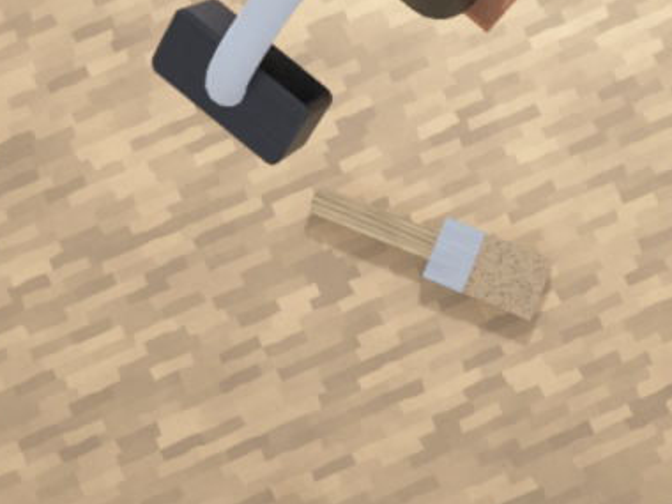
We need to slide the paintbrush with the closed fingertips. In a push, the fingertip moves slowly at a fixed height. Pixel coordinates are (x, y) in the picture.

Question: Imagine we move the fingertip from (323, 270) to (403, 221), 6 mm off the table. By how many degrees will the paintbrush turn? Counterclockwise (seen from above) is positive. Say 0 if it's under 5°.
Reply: -20
